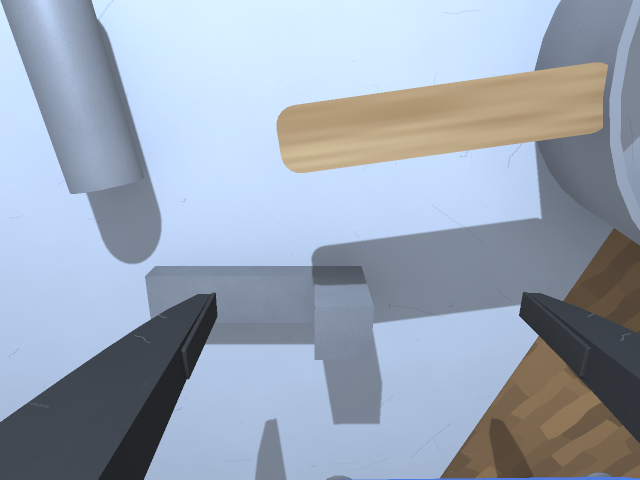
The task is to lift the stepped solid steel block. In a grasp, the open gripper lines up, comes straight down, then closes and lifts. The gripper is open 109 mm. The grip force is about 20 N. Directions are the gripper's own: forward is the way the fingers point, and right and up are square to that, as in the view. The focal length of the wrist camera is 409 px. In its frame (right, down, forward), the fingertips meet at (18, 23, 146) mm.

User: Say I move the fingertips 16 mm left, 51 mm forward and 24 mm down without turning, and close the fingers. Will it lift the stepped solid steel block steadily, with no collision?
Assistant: Yes

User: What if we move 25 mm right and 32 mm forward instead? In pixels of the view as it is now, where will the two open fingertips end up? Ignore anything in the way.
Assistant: (292, 270) and (542, 269)

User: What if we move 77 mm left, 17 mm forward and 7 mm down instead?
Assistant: (31, 301) and (306, 301)

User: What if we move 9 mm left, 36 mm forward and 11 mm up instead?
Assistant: (213, 244) and (465, 244)
